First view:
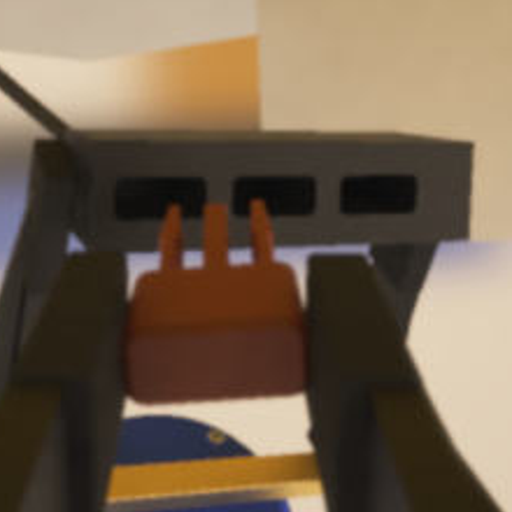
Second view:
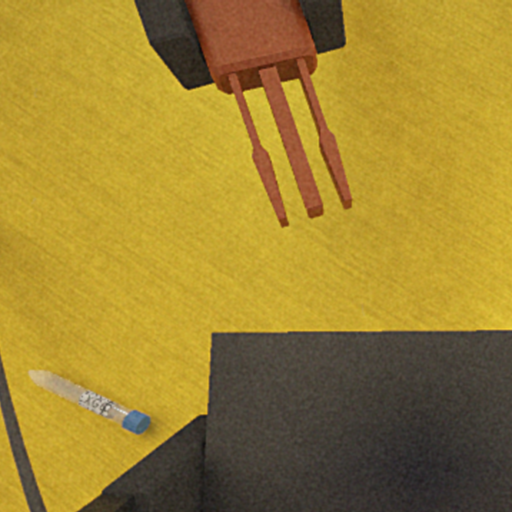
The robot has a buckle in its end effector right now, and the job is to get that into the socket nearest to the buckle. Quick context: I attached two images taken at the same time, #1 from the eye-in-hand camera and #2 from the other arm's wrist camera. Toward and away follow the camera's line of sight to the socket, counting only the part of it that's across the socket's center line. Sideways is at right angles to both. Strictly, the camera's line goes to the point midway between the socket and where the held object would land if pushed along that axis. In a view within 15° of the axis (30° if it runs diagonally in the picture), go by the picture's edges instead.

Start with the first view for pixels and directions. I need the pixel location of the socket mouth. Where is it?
(161,198)
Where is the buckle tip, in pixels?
(217,222)
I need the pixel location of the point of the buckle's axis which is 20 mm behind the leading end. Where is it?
(216,273)
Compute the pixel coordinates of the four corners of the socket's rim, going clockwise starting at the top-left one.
(114,177), (207,176), (206,218), (113,221)
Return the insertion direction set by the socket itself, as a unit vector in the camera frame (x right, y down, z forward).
[-0.31, -0.08, 0.95]
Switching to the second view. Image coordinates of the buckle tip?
(316,213)
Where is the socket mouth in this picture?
(301,340)
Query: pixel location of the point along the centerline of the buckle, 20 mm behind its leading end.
(282,114)
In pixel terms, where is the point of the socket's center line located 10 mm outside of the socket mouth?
(302,289)
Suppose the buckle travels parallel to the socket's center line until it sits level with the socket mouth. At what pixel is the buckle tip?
(313,340)
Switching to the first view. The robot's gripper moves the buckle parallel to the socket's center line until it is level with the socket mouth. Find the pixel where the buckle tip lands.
(173,199)
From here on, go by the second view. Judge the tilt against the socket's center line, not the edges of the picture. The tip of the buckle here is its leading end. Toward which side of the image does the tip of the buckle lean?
Right
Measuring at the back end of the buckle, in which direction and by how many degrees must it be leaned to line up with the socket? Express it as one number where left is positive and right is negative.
-20.2°
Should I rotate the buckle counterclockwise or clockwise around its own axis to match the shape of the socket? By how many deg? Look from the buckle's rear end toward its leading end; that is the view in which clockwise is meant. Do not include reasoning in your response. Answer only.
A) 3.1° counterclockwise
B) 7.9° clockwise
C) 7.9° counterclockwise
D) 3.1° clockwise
B
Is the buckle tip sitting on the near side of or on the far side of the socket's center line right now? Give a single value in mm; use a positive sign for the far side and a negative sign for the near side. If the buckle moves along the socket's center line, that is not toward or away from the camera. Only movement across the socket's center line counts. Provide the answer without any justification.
-0.8
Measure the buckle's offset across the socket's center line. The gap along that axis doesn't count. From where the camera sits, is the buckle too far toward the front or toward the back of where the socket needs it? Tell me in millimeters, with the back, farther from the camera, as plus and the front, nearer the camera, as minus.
-0.8 mm
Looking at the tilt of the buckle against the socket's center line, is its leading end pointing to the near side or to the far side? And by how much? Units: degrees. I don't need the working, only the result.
6.0° to the far side
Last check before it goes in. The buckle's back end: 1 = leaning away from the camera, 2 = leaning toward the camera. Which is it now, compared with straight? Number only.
2
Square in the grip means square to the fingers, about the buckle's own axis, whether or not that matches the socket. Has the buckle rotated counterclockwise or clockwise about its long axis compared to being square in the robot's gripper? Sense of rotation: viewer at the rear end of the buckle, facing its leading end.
counterclockwise
